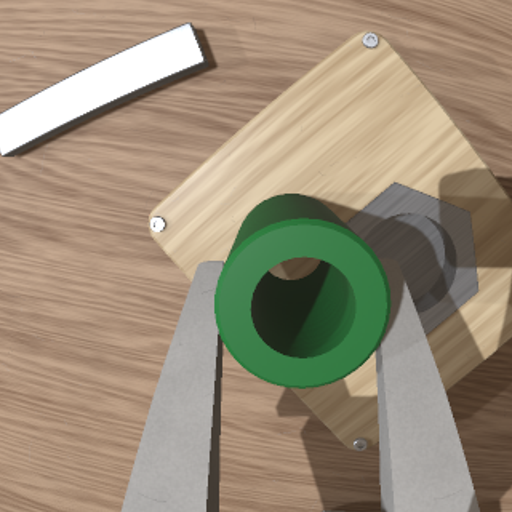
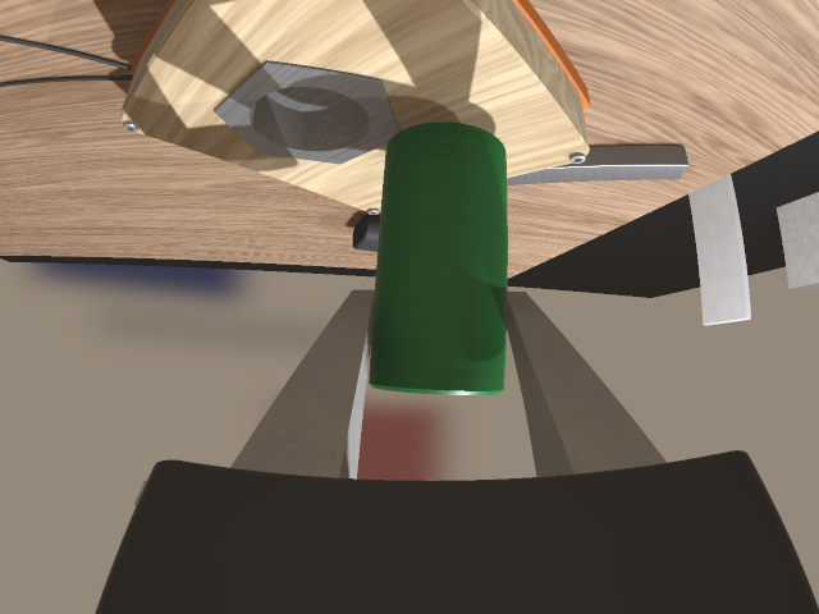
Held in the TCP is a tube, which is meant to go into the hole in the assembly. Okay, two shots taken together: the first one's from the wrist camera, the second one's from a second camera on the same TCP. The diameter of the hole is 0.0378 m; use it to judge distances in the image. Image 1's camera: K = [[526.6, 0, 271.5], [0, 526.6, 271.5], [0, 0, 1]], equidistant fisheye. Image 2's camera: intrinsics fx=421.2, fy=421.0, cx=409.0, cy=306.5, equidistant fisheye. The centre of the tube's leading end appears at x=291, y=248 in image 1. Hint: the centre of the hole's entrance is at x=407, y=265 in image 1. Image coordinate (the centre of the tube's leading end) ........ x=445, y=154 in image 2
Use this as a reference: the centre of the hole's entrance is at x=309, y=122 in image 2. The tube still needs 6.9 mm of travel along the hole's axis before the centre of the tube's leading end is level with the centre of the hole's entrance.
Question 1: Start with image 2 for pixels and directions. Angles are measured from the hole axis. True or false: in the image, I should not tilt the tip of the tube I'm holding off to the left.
False
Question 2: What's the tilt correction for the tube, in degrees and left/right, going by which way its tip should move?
2° left
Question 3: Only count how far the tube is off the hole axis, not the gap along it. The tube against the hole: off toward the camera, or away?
away
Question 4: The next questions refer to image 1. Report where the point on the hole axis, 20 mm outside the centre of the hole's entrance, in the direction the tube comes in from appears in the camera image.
x=421, y=277
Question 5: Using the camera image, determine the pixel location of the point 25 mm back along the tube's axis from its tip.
x=294, y=263
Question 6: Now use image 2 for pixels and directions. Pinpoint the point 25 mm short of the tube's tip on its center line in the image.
x=443, y=228
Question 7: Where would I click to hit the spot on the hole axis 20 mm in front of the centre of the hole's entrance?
x=301, y=180
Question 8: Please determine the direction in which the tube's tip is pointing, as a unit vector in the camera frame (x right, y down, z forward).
[0.06, -0.99, 0.14]
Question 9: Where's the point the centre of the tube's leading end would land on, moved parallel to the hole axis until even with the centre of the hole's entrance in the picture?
x=445, y=135
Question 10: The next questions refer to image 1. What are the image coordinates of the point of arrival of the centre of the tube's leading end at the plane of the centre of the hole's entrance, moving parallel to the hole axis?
x=291, y=245
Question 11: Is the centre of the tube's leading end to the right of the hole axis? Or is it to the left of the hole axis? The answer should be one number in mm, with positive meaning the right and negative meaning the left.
-42
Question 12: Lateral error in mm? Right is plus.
-42 mm
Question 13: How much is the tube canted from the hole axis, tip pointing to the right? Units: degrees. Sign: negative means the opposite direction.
-2
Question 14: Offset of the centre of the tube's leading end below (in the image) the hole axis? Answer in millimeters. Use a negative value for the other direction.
-7
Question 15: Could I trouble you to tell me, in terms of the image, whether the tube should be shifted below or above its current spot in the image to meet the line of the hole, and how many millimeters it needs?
Below, 7 mm
